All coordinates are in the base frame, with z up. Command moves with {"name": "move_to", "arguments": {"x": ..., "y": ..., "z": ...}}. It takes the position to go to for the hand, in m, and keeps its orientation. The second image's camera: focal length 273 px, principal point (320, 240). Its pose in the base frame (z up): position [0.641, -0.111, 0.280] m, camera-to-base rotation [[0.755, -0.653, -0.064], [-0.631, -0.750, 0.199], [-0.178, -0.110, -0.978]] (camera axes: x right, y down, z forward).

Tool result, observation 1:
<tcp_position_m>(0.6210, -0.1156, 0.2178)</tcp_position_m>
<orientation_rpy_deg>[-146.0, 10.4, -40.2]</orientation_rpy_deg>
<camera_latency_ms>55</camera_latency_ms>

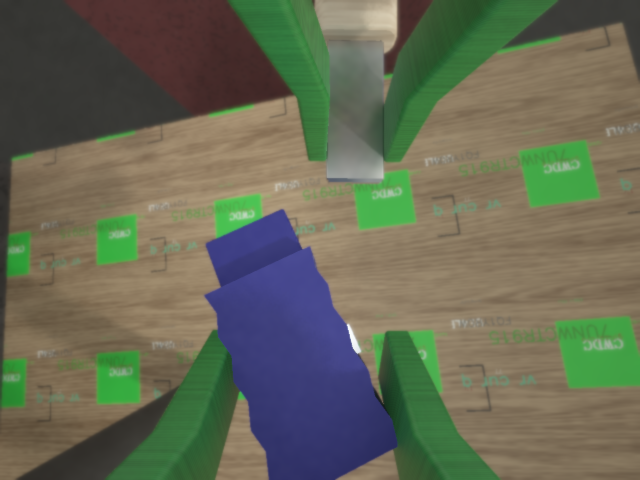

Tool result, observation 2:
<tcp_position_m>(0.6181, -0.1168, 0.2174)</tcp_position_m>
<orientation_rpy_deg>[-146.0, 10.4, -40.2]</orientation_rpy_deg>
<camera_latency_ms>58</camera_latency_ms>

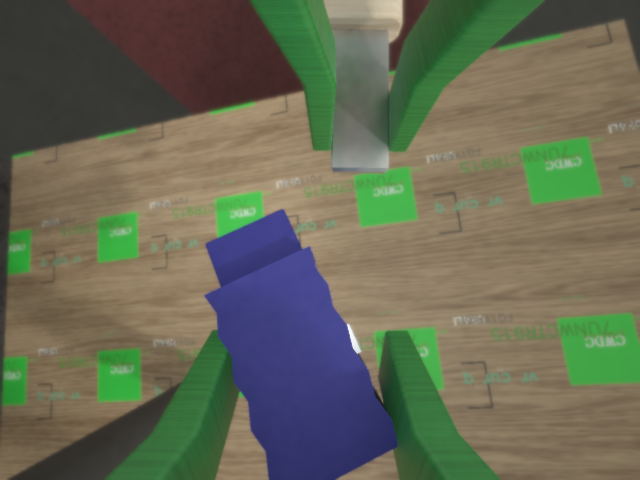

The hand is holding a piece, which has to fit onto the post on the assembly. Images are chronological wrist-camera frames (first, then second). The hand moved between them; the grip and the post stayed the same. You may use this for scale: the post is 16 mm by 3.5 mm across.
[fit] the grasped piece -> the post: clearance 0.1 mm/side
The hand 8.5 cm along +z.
{"name": "move_to", "arguments": {"x": 0.6181, "y": -0.1168, "z": 0.3024}}
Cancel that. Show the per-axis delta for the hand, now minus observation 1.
(-0.0029, -0.0012, -0.0004)
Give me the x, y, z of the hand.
(0.6181, -0.1168, 0.2174)
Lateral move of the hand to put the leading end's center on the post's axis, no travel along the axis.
{"name": "move_to", "arguments": {"x": 0.6390, "y": -0.1338, "z": 0.2050}}
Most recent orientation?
[-146.0, 10.4, -40.2]
